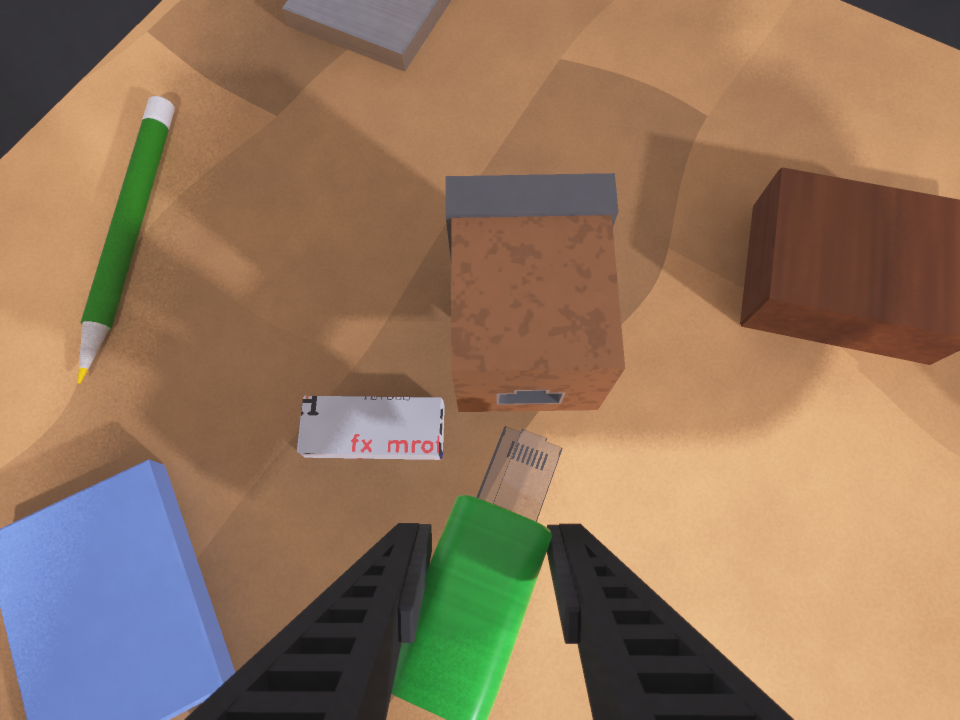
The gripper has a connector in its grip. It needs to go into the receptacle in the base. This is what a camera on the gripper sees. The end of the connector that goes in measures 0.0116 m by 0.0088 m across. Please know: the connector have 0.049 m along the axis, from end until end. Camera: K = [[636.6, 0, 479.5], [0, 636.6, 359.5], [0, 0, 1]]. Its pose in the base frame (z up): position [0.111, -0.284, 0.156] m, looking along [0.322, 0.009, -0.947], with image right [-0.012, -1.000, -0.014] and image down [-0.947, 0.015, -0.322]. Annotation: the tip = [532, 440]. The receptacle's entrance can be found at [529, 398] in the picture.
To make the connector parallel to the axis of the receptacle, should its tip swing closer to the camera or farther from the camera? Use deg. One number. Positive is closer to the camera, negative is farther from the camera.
5
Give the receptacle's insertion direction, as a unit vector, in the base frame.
[1.00, 0.00, 0.00]
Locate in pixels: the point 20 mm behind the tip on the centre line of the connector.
[495, 540]
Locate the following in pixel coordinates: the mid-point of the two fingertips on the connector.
[489, 537]
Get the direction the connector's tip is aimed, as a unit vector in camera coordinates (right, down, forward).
[0.37, -0.86, 0.35]
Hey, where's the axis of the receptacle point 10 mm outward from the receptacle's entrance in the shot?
[531, 448]
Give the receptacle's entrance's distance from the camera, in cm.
12.8 cm
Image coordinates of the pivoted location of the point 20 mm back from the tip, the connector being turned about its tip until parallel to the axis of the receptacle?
[536, 549]
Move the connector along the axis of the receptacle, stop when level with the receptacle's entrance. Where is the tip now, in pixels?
[530, 396]
